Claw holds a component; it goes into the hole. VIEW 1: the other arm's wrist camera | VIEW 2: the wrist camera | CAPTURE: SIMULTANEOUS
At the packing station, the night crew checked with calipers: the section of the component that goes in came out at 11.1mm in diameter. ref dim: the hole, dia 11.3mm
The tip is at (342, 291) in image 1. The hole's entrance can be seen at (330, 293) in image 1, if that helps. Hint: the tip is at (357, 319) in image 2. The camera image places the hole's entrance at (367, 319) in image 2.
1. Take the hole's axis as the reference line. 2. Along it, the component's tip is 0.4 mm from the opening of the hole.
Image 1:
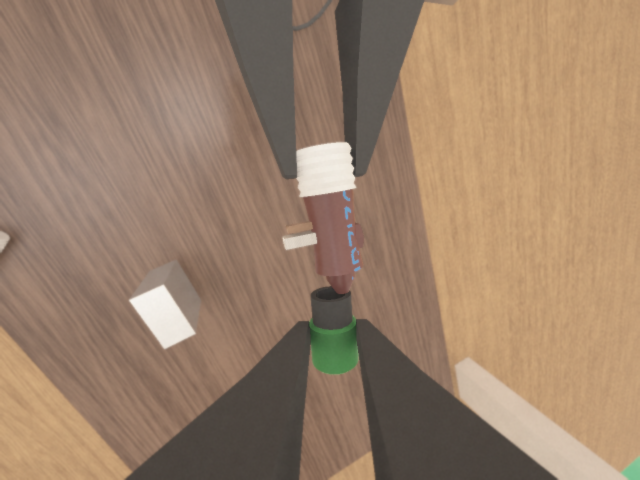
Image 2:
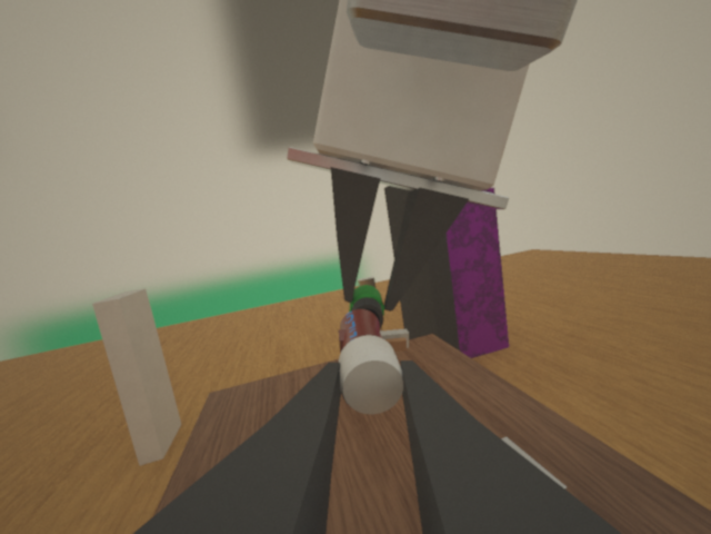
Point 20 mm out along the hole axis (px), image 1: (327, 242)
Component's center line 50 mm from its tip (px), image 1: (322, 157)
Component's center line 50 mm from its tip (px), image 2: (372, 382)
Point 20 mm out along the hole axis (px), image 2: (369, 339)
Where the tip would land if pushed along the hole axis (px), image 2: (357, 319)
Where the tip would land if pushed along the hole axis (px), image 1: (342, 292)
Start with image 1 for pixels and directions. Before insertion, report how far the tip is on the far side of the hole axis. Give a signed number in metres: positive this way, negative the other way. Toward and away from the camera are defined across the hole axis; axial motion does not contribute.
+0.0007
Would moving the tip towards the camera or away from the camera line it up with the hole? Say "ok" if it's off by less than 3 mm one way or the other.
ok
